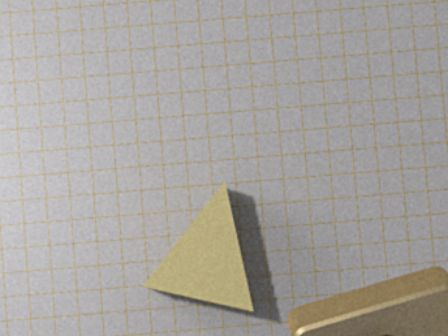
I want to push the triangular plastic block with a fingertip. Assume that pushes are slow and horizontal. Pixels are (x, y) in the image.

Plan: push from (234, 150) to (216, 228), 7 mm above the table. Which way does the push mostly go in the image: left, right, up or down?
down

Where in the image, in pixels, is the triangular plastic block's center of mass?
(208, 261)

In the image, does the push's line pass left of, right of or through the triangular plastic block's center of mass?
Through it

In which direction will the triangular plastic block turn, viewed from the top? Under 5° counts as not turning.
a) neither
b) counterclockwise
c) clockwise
a
